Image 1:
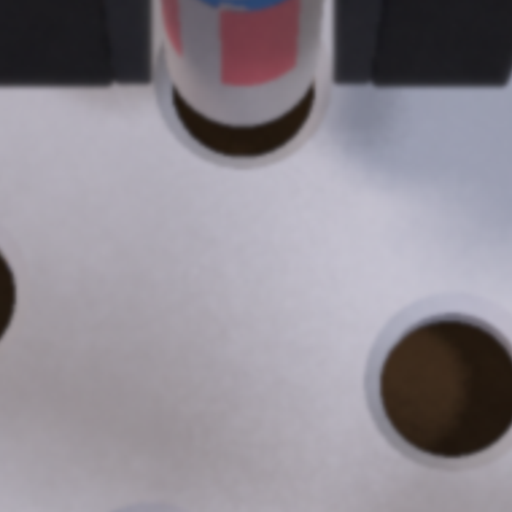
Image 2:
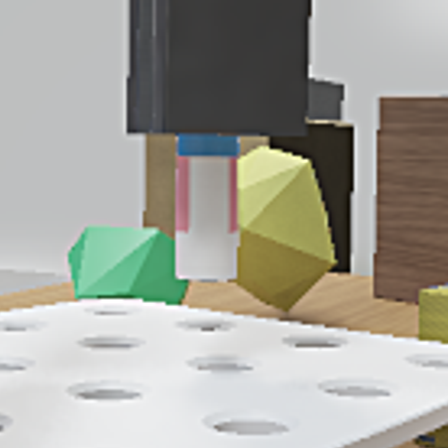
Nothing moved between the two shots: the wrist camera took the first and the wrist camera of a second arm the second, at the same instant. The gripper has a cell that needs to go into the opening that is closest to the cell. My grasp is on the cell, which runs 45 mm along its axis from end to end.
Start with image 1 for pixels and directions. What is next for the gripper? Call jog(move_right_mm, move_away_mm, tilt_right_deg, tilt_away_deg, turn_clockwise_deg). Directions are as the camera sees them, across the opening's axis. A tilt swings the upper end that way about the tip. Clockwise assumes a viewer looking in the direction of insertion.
jog(0.1, 3.3, 0, 0, 0)
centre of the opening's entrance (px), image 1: [243, 80]
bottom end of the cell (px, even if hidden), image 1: [242, 50]
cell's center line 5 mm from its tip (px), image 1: [242, 22]
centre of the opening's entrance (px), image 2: [223, 363]
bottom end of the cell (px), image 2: [206, 278]
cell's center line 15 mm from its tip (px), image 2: [207, 188]
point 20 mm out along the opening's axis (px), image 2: [225, 246]
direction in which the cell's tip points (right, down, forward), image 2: [-0.02, 0.99, 0.13]
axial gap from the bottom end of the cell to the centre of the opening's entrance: 14.7 mm
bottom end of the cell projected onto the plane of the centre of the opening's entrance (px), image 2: [205, 364]
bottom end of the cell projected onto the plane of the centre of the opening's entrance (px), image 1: [242, 123]

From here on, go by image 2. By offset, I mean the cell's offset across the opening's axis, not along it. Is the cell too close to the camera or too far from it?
Too close

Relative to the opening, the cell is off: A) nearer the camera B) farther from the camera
A
